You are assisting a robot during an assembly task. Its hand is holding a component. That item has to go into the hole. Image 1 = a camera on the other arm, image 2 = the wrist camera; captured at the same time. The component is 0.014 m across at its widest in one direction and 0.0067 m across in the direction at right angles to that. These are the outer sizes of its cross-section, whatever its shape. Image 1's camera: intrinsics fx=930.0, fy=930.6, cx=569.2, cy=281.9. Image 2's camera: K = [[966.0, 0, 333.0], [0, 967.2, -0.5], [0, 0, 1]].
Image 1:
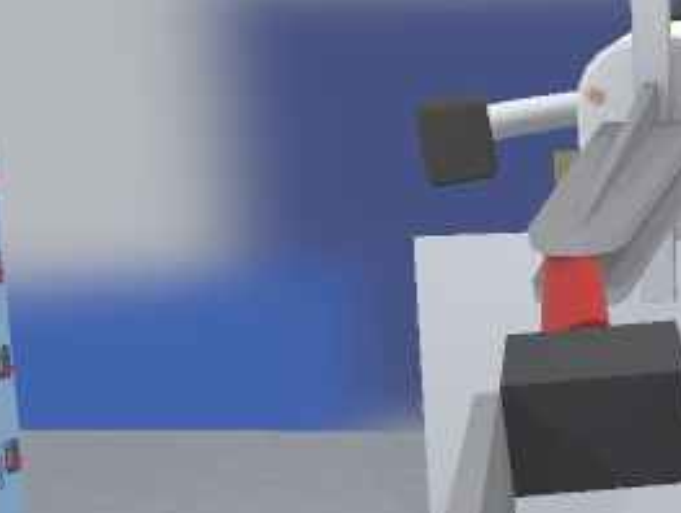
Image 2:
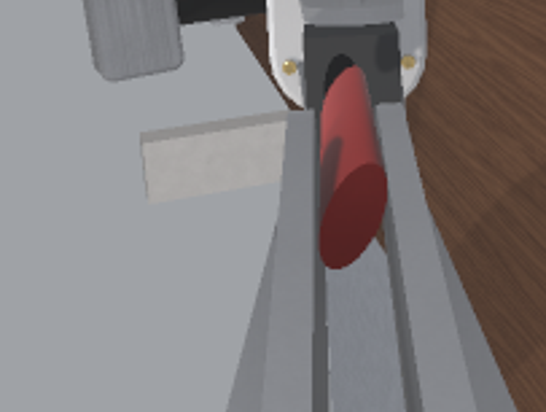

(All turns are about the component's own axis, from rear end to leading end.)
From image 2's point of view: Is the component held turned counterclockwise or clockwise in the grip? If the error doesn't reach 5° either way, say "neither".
Clockwise
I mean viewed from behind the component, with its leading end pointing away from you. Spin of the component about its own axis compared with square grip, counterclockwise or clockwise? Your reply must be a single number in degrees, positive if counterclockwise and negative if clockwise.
-28
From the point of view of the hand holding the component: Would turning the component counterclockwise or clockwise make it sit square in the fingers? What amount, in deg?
Counterclockwise, 28°
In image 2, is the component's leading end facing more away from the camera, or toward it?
Away
